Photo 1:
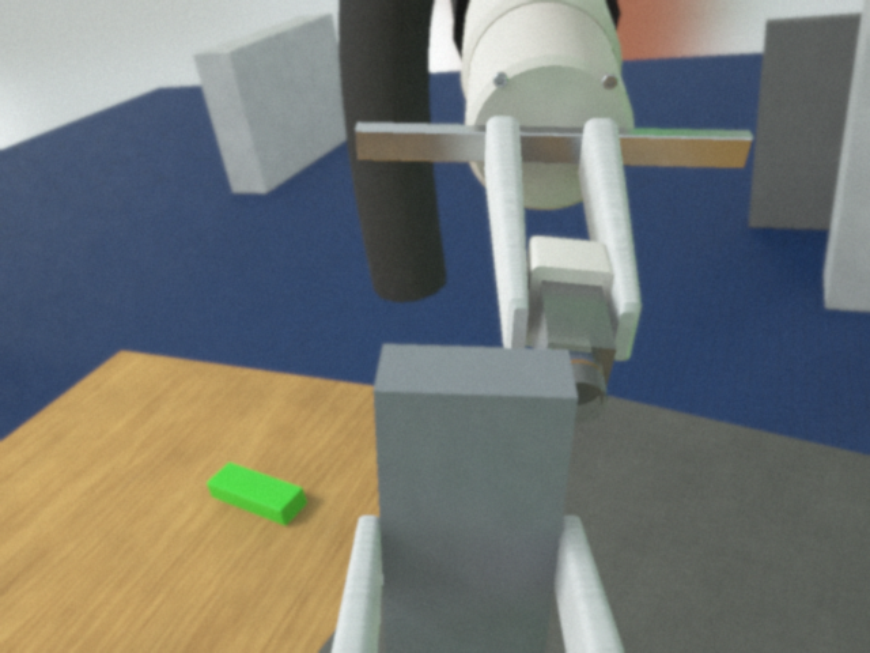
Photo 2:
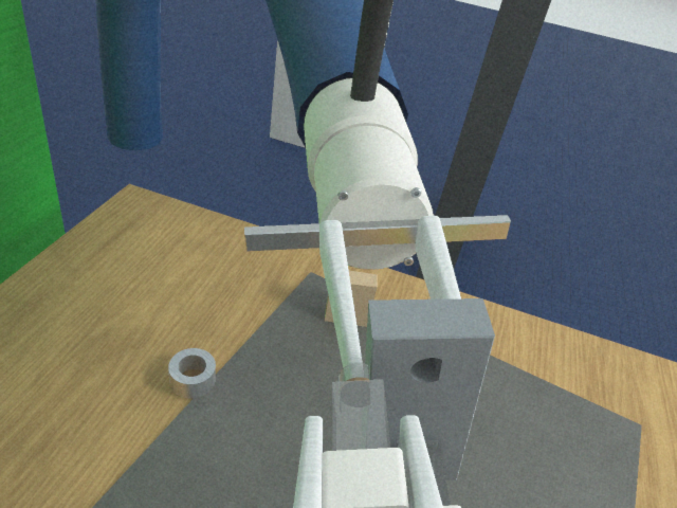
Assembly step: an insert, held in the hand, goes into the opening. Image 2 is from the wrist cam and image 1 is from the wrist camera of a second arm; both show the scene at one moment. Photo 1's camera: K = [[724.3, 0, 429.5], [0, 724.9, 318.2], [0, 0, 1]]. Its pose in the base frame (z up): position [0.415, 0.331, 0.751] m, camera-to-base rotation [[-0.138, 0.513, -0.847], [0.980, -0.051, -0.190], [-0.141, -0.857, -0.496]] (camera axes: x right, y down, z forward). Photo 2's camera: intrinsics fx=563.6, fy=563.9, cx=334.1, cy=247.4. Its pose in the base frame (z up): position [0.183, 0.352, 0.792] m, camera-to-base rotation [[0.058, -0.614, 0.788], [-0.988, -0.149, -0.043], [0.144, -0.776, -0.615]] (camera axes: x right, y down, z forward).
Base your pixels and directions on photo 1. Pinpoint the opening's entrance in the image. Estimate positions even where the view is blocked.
(471,406)
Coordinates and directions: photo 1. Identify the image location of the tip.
(579,402)
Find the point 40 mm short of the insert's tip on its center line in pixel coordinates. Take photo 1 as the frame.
(564,297)
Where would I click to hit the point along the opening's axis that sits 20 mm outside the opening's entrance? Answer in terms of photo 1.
(472,352)
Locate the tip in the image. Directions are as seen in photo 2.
(357,375)
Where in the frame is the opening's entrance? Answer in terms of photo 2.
(429,370)
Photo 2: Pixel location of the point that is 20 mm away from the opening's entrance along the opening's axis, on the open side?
(440,427)
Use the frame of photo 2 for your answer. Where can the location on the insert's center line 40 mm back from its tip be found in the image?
(364,499)
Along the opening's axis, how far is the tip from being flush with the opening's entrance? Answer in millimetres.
2 mm
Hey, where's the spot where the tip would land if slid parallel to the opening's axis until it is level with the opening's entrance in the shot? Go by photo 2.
(357,370)
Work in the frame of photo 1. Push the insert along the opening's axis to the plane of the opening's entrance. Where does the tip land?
(580,408)
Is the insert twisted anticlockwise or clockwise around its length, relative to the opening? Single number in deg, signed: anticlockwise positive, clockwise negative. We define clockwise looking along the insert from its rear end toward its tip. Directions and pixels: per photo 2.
4
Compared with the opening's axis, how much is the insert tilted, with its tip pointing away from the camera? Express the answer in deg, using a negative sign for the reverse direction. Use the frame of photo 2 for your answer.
4
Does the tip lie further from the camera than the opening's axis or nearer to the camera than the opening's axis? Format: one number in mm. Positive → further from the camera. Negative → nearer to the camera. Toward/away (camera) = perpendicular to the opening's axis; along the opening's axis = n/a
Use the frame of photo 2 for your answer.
-4
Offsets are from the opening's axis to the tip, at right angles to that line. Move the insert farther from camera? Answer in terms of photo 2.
Yes
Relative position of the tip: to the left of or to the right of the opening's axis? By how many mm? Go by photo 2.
left, 22 mm
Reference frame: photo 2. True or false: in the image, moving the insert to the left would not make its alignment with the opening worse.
False
